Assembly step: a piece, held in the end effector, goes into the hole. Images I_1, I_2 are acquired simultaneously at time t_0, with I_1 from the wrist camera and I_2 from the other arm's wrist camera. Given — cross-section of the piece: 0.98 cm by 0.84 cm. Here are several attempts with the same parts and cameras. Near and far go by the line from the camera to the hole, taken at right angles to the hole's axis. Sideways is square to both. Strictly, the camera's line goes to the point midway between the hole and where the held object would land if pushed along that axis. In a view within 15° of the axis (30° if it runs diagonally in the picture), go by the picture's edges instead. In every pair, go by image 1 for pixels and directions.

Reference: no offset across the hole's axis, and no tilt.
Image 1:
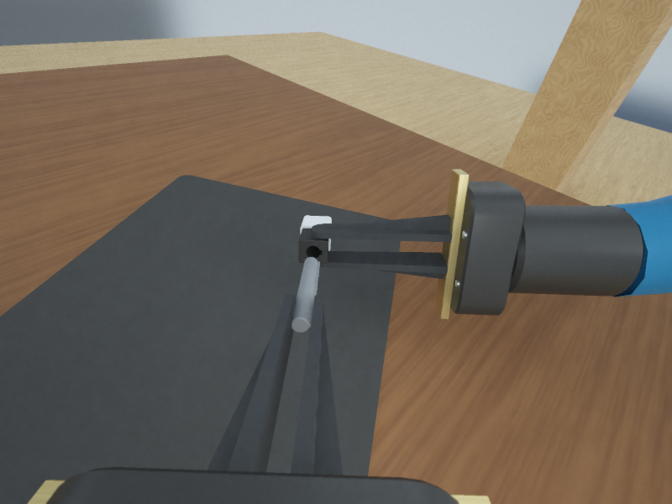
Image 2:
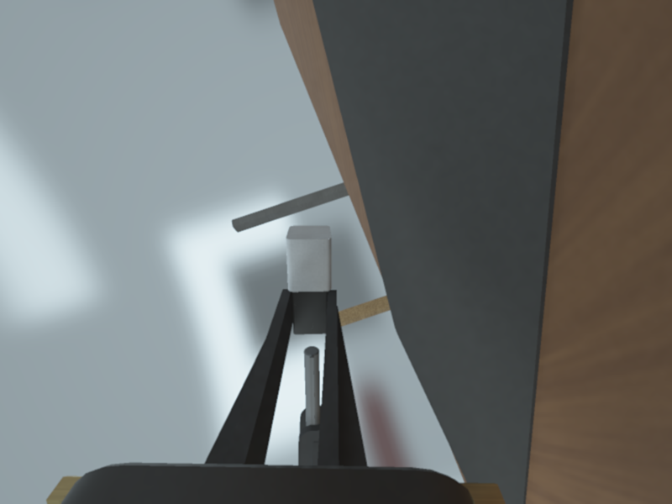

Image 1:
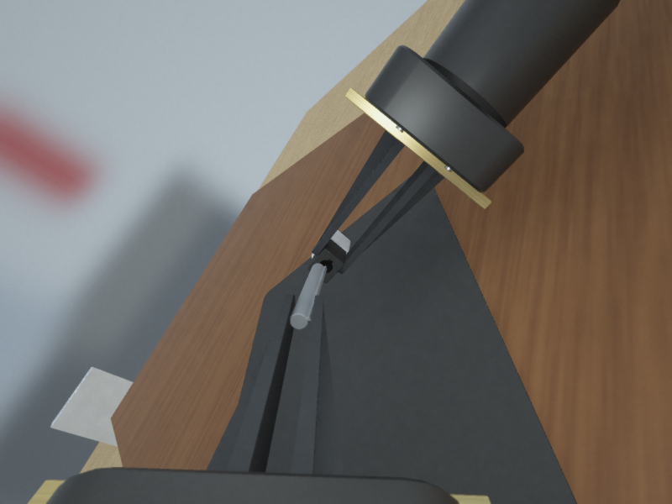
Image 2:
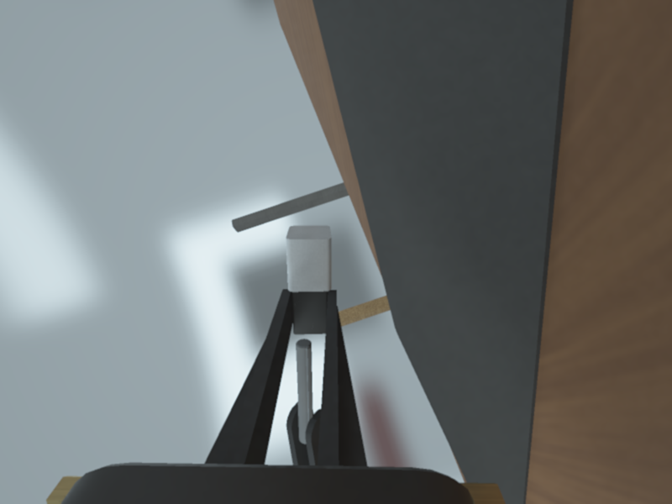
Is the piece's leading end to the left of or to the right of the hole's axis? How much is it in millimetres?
3.9 mm left
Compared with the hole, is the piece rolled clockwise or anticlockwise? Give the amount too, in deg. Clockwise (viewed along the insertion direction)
33° clockwise
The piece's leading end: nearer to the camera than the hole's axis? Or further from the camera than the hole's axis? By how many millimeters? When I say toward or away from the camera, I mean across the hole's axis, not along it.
1.5 mm nearer
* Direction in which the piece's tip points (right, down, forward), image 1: [0.08, -0.31, 0.95]

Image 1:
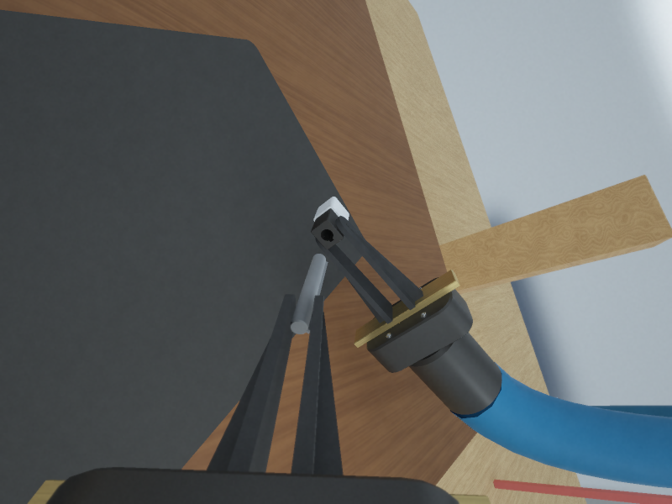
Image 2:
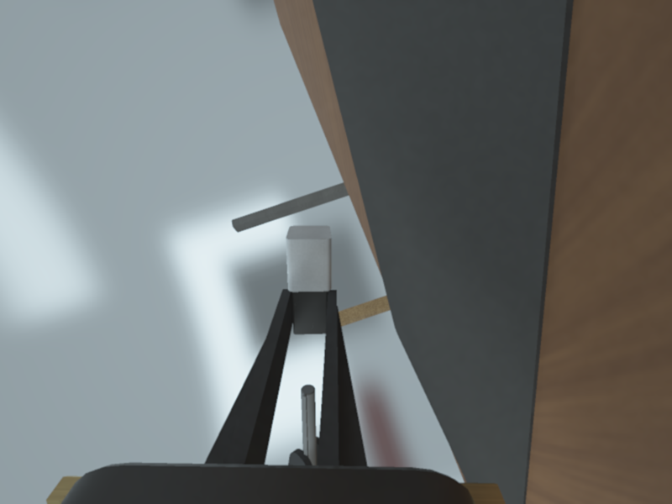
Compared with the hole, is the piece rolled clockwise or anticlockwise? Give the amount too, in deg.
23° anticlockwise
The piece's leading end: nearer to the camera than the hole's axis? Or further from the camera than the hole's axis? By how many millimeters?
3.6 mm nearer
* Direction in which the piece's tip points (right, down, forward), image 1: [0.10, -0.45, 0.89]

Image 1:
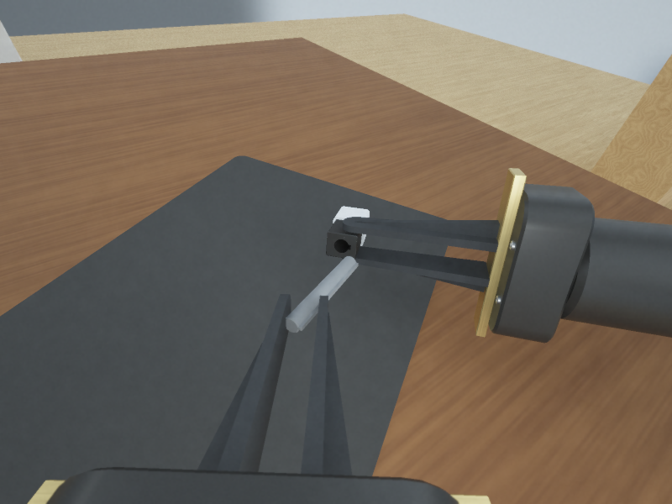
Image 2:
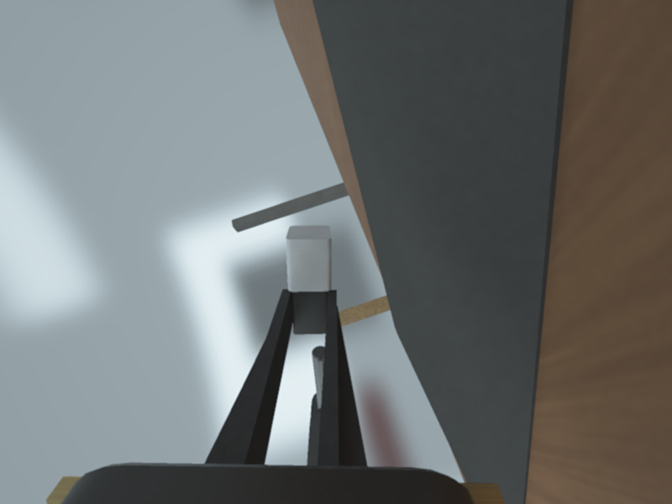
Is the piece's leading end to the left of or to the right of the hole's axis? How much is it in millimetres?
9.1 mm right
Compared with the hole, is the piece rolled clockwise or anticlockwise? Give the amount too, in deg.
2° anticlockwise
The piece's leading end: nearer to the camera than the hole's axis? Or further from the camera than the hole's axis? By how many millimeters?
1.8 mm further
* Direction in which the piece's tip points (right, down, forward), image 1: [0.45, -0.42, 0.79]

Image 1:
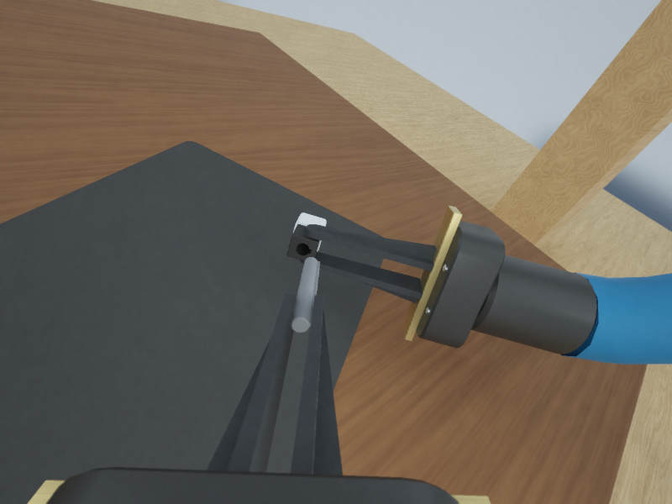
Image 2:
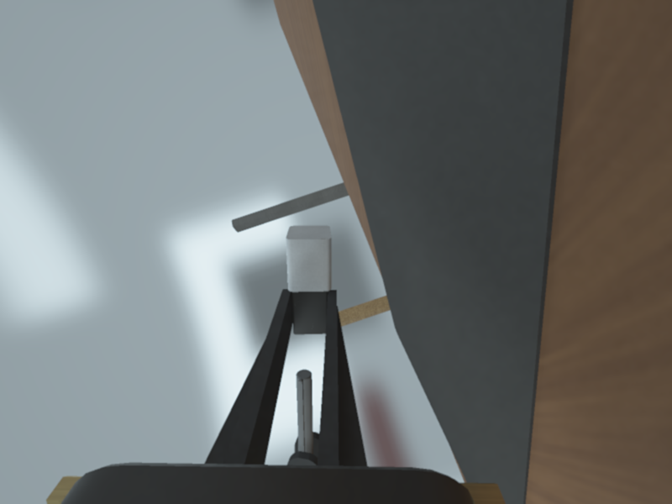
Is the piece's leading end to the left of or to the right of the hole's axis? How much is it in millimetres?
8.1 mm right
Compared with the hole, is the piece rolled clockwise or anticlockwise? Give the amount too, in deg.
19° anticlockwise
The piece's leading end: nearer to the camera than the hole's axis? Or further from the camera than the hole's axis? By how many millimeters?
4.2 mm nearer
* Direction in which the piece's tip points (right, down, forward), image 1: [0.01, -0.40, 0.92]

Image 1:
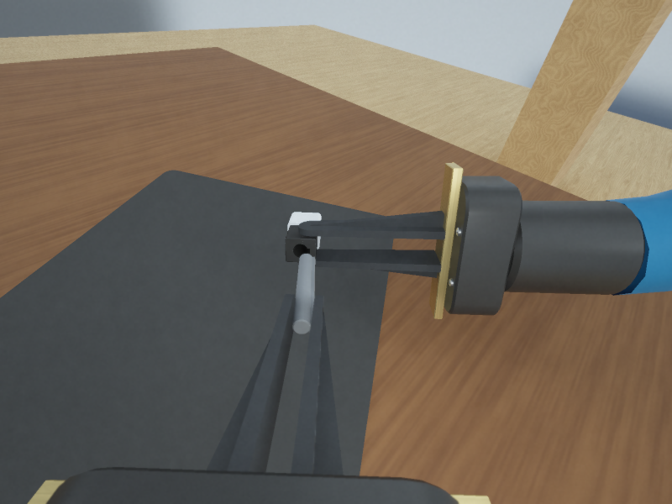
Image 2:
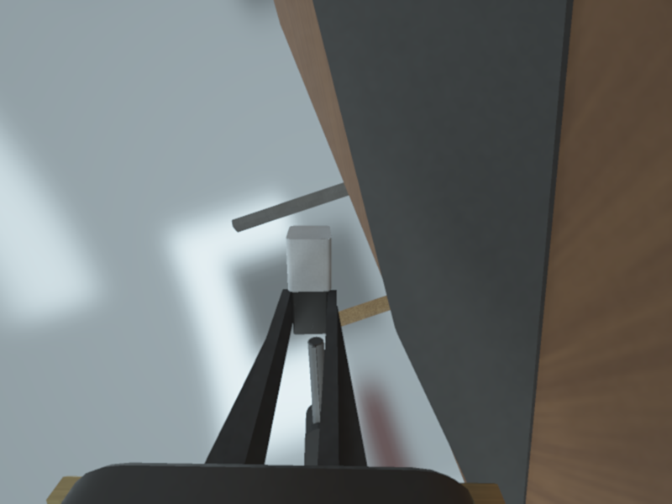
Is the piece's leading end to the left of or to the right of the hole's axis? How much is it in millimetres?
4.6 mm right
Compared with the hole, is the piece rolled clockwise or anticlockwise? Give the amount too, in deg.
11° anticlockwise
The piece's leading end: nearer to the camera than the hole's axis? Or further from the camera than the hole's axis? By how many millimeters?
1.5 mm further
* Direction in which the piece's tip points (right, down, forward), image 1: [-0.05, -0.45, 0.89]
